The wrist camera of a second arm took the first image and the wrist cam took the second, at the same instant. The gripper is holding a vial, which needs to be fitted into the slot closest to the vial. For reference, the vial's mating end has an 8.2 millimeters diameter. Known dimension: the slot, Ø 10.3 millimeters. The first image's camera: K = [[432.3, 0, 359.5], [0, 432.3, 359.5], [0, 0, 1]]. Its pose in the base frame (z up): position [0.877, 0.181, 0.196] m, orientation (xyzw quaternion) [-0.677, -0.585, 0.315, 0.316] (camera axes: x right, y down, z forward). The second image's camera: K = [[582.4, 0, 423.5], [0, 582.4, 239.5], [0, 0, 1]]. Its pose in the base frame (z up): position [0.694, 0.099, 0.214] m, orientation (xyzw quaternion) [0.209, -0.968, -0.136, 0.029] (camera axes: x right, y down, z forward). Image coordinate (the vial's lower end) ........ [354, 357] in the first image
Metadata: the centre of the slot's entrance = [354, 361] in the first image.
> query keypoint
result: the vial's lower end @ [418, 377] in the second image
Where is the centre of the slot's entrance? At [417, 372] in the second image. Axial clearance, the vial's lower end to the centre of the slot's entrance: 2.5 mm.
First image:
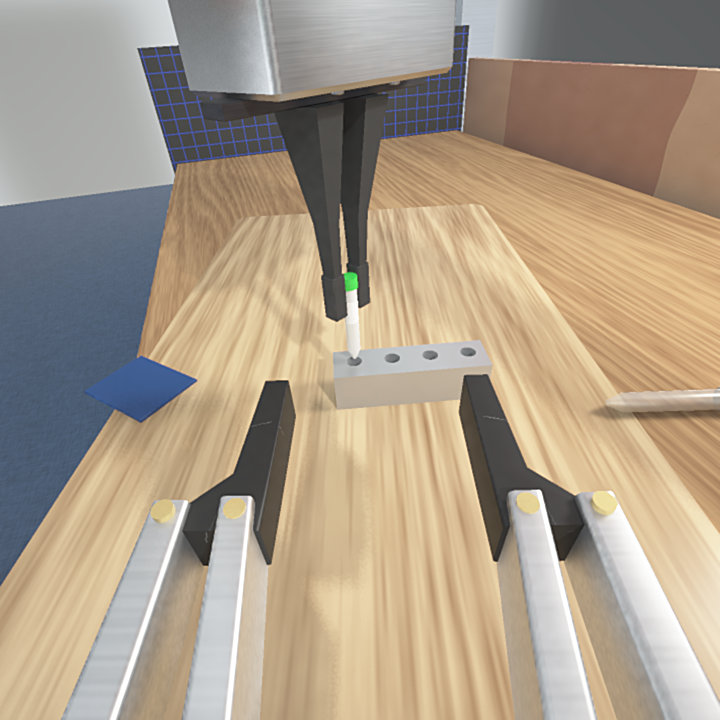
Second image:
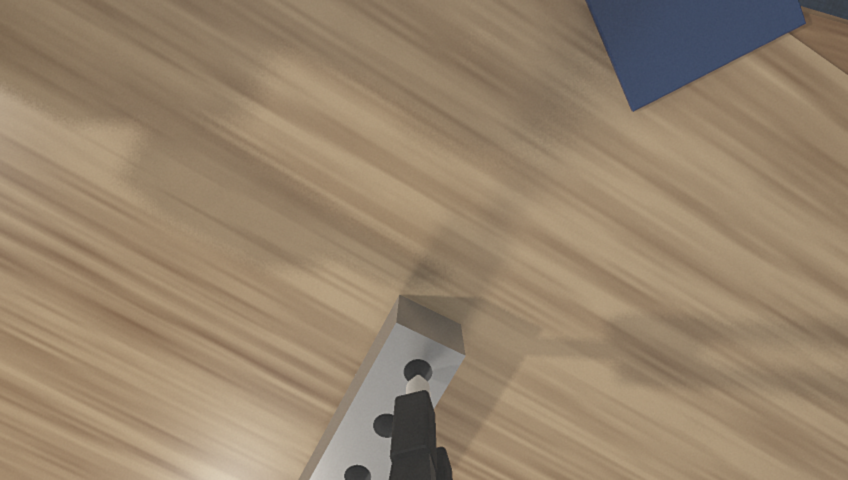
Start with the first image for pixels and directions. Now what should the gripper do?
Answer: It's lined up and straight, so guide it straight in.
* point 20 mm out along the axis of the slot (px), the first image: [352, 335]
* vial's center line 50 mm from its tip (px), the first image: [349, 287]
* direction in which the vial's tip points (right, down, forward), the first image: [0.06, 0.80, 0.60]
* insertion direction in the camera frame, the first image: [0.06, 0.80, 0.60]
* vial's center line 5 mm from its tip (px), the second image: [418, 384]
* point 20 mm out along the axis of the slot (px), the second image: [417, 402]
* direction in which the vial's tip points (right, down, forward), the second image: [0.00, -0.27, 0.96]
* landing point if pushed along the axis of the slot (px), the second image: [418, 373]
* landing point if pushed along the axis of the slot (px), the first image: [354, 360]
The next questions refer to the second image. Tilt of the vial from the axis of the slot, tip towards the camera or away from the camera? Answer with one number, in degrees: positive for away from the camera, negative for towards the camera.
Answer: 0
